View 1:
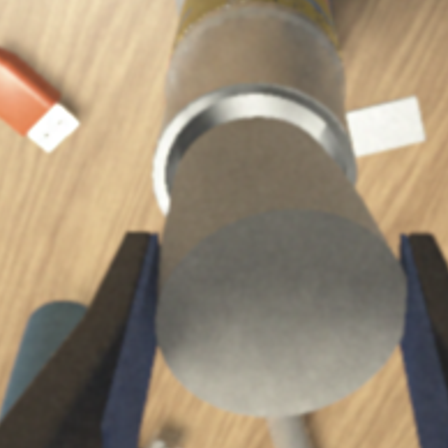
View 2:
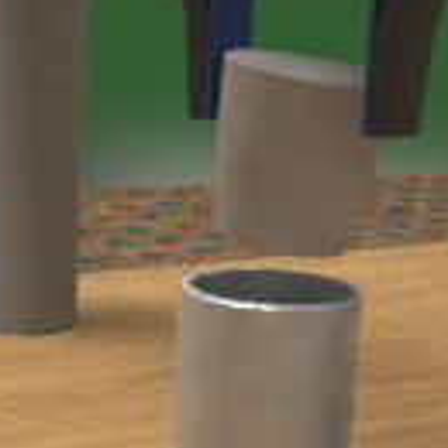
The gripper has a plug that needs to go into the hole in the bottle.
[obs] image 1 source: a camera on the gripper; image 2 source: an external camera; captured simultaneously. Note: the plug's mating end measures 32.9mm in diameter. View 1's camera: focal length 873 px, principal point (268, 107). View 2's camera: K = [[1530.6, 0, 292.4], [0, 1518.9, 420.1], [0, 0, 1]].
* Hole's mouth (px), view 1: (255, 178)
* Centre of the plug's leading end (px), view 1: (254, 189)
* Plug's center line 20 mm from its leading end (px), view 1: (269, 254)
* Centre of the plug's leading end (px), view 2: (281, 238)
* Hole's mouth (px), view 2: (271, 286)
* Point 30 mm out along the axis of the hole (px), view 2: (280, 142)
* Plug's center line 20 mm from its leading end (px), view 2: (297, 144)
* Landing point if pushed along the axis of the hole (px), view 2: (279, 284)
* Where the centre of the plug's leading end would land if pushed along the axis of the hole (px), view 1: (254, 162)
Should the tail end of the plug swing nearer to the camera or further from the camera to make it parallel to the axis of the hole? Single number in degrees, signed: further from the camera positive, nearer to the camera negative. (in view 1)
0
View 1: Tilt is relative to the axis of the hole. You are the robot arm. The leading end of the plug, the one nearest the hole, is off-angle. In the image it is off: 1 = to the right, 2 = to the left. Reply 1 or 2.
2
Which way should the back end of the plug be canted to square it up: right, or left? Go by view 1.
It should be canted left.
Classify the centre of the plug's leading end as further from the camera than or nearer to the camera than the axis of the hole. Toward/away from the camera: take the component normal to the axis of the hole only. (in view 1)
Nearer
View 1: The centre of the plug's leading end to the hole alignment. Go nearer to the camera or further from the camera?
Further
